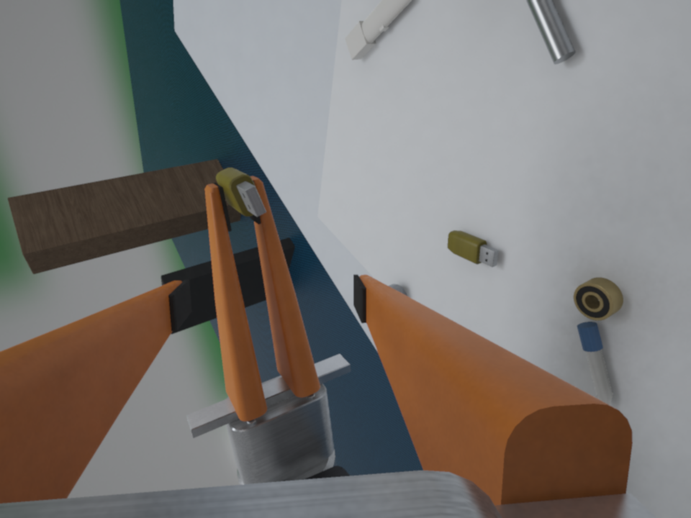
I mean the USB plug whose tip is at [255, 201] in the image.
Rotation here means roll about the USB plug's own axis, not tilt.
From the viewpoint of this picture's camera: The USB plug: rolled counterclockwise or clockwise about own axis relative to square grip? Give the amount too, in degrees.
counterclockwise, 14.5 degrees
